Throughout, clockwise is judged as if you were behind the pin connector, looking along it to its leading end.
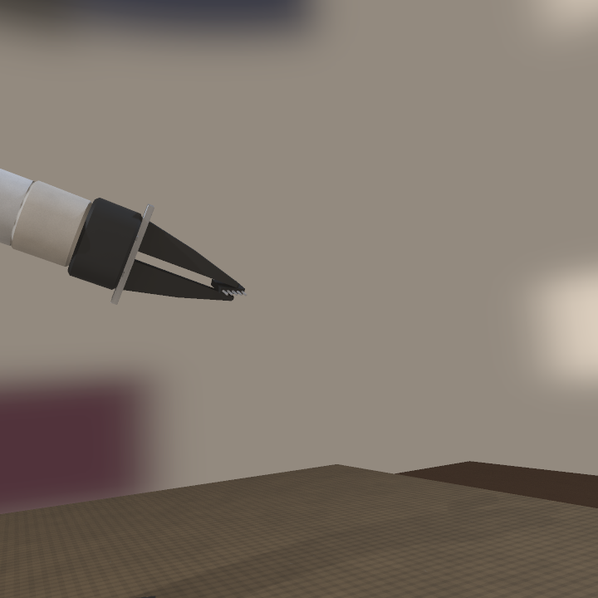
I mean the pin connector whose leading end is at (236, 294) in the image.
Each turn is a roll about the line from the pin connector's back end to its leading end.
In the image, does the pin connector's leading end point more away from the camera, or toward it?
Toward
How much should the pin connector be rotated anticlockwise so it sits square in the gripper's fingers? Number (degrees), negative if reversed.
+13
